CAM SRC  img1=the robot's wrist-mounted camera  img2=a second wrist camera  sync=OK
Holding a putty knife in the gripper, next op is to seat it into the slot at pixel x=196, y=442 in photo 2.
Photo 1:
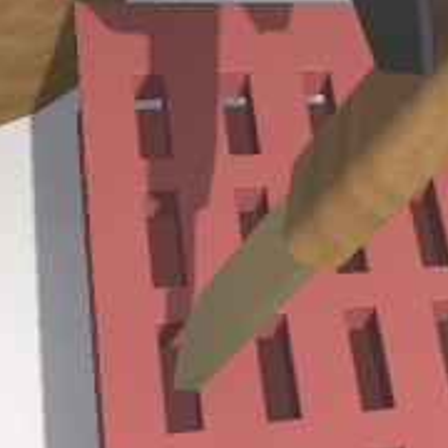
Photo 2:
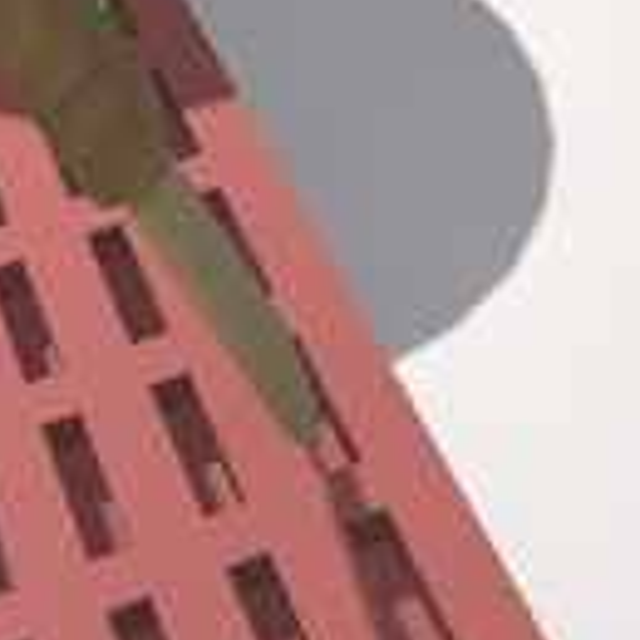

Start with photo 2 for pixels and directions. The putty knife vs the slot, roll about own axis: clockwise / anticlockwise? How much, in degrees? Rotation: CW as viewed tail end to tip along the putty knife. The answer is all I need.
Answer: Clockwise, 13.7°
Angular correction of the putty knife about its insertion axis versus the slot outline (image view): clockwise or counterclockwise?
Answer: counterclockwise
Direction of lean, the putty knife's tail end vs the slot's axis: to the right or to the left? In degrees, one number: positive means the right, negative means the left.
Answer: -16.4
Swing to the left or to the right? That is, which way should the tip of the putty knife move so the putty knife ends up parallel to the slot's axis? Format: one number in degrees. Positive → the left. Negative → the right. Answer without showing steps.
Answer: 16.4
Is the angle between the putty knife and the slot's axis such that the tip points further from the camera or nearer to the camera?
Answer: Nearer
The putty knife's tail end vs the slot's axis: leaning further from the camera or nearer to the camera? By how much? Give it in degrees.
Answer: Further, 4.8°
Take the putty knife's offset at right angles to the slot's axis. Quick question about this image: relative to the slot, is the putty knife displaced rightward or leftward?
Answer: It's displaced rightward.
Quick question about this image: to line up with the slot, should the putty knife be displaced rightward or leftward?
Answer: It should be displaced leftward.
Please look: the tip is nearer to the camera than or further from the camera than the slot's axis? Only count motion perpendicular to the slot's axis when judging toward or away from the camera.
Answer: Further
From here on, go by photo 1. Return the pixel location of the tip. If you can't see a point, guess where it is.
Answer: (181, 359)
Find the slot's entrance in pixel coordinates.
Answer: (276, 365)
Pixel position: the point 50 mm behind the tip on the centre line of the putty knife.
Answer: (308, 222)
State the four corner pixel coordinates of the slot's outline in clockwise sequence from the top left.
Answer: (252, 314), (285, 312), (301, 417), (267, 421)
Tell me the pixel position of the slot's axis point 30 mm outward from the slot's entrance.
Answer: (297, 263)
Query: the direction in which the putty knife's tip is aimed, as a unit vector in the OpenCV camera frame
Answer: [-0.53, 0.44, 0.72]
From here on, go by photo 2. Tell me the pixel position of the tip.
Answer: (312, 414)
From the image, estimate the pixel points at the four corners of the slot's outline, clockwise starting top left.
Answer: (150, 386), (188, 372), (246, 502), (205, 517)
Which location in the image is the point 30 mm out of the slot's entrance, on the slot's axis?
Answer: (167, 310)
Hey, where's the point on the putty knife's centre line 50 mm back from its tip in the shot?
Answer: (140, 167)
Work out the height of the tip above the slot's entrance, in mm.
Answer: 1 mm
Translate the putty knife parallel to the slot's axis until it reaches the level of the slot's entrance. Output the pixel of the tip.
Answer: (312, 417)
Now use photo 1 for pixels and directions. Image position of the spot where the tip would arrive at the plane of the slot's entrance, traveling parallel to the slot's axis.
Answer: (181, 361)
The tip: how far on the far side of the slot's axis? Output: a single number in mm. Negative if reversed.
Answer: -1
